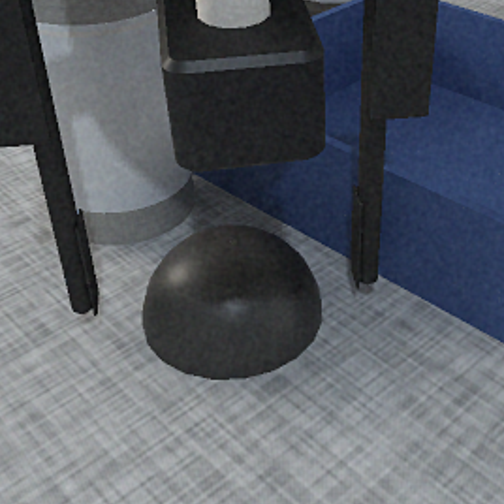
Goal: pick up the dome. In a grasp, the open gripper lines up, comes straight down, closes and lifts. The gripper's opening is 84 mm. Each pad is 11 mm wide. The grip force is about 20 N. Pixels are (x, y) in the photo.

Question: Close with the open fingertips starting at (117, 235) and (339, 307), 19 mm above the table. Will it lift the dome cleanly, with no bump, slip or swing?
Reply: No
